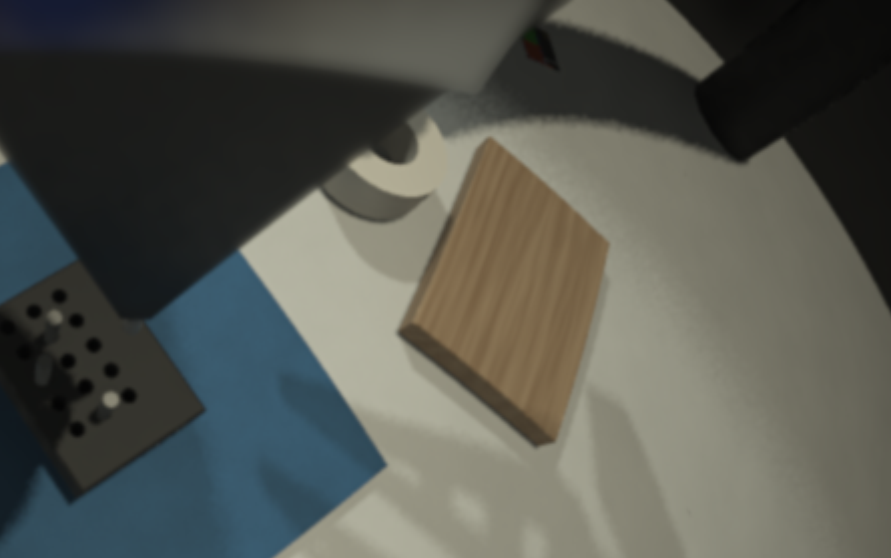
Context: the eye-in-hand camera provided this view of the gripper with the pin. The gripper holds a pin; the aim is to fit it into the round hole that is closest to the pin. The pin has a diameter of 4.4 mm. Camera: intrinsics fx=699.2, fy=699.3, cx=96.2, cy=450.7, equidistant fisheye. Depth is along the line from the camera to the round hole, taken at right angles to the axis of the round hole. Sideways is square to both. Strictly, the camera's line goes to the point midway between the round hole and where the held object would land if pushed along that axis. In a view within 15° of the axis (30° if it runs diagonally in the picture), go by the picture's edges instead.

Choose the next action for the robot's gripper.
Tilt the pin's upper end 3° right and 3° to the far side, pivoting on its tip. Shift the pin 0.6 mm right and 2.0 mm to the far side. Then guide it straight in.
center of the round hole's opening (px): [111, 370]
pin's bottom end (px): [131, 326]
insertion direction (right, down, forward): [-0.12, 0.16, 0.98]
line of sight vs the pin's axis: 19°
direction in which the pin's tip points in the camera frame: [-0.05, 0.15, 0.99]
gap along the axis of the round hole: 44.6 mm
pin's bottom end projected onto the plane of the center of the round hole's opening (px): [106, 374]
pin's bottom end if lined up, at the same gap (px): [137, 320]
